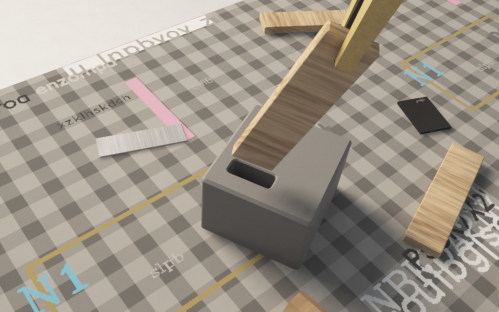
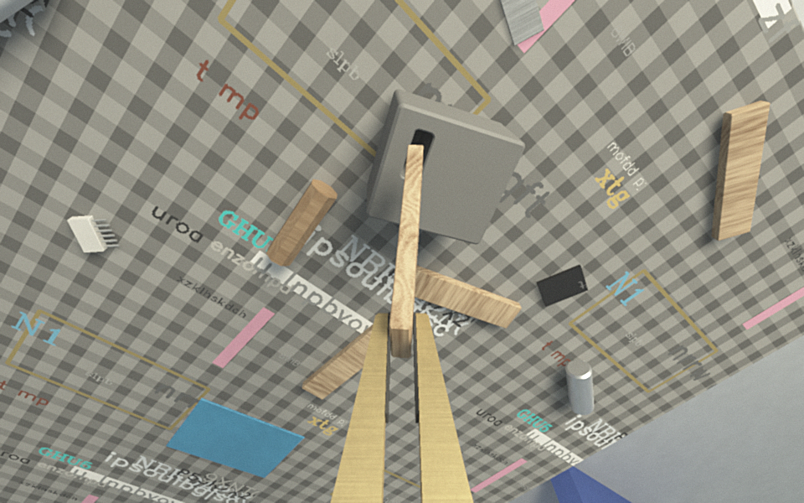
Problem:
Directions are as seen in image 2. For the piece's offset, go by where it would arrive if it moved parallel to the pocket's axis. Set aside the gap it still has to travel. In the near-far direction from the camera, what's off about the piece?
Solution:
It's too near the camera.
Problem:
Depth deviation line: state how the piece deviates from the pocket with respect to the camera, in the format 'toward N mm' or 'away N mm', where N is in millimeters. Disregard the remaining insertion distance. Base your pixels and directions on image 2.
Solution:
toward 1.2 mm
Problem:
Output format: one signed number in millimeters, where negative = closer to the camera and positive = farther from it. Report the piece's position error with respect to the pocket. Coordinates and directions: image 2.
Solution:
-1.2
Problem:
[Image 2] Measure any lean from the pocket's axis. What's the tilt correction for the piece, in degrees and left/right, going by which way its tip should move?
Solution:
13° left
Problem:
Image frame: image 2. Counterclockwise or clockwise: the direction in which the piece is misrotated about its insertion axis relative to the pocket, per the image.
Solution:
counterclockwise
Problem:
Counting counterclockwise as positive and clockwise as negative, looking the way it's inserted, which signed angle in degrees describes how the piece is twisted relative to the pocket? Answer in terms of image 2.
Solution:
18°
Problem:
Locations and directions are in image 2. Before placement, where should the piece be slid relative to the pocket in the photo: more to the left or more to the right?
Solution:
It should be slid more to the right.
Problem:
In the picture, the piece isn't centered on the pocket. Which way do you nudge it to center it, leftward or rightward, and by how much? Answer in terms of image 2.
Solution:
Rightward, 1.9 mm
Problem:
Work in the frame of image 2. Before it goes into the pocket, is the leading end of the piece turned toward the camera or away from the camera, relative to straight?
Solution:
toward
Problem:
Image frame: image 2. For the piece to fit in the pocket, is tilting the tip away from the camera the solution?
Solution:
Yes
